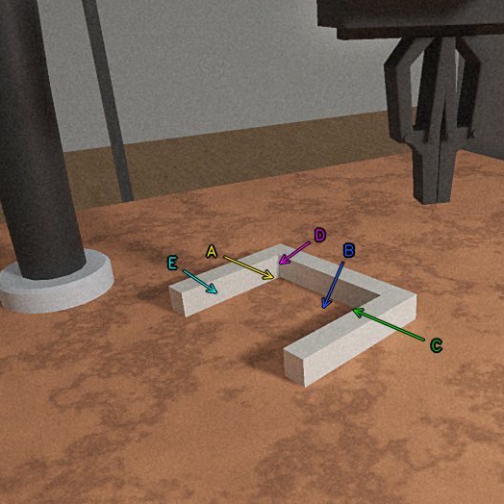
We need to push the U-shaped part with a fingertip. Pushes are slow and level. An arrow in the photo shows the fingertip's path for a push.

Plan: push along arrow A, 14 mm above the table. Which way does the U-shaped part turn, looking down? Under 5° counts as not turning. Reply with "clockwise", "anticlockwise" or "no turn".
no turn
